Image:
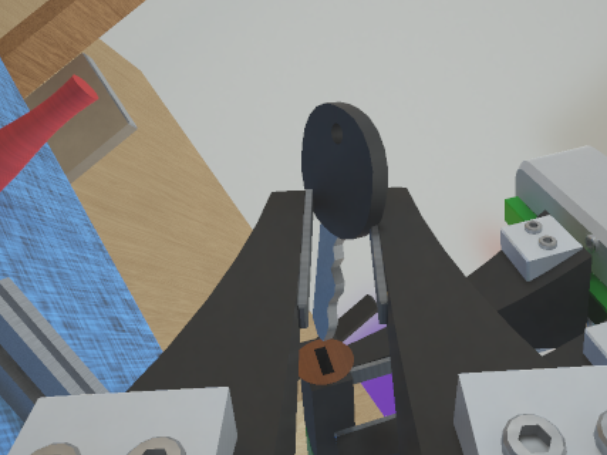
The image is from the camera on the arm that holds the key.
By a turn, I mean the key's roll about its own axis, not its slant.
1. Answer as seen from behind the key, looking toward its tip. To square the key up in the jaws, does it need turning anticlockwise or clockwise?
Clockwise
